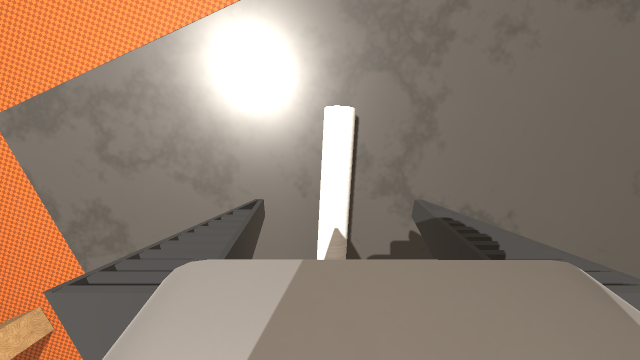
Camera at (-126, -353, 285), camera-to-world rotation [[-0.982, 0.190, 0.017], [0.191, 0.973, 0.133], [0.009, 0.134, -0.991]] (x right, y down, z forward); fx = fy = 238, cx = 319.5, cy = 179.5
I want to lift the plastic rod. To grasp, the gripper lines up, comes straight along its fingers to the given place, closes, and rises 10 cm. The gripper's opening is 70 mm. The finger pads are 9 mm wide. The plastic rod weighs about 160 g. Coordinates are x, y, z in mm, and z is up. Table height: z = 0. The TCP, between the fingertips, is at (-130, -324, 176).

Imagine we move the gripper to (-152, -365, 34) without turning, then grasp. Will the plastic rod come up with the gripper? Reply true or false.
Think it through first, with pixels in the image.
Open fingertips: (306, 132) and (373, 132)
Their height above the table: 34 mm
Way in: clear.
The fingers overlap it by 2 mm from their tips.
They meet a corner or a slope.
That's too steep for friction to hold.
Answer: false
